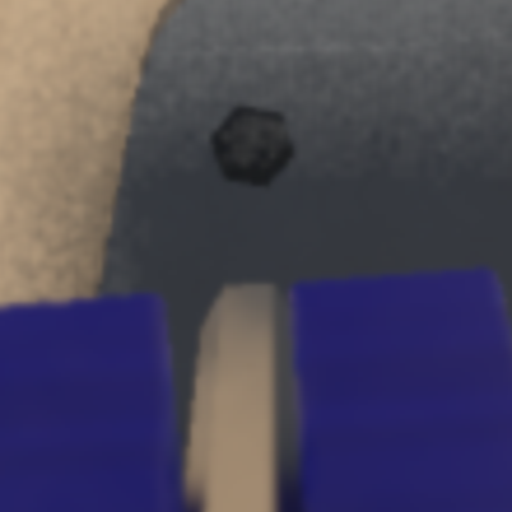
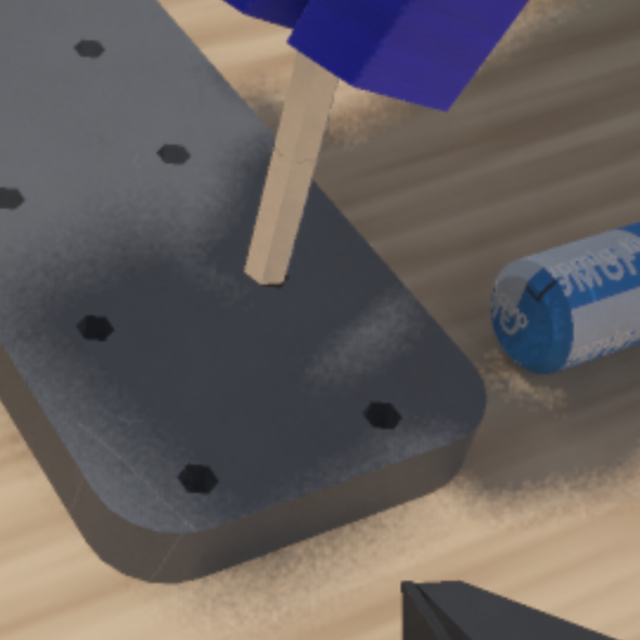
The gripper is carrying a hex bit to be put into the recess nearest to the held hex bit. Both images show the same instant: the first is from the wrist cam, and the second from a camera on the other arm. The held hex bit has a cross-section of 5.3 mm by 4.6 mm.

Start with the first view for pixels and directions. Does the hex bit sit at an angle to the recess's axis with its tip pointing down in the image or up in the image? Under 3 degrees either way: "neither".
neither
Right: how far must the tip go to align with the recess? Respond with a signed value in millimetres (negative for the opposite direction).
0.6
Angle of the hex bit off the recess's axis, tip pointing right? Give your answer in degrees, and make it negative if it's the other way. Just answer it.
1.2
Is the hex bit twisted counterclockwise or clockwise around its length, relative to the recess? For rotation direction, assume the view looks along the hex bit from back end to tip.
Counterclockwise
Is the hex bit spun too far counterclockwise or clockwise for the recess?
Counterclockwise
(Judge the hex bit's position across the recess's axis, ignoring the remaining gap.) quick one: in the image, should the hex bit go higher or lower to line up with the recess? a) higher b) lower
a
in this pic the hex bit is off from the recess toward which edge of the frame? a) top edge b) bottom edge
b
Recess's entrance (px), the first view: (252, 146)
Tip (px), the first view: (251, 325)
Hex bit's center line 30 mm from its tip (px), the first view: (245, 480)
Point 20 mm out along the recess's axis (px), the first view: (257, 209)
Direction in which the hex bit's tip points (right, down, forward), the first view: [0.05, -0.27, 0.96]
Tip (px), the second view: (265, 271)
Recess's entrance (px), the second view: (198, 478)
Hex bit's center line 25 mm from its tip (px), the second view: (311, 94)
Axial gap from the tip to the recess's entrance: 36.6 mm
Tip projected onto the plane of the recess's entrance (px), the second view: (217, 472)
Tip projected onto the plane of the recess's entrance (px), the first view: (243, 190)
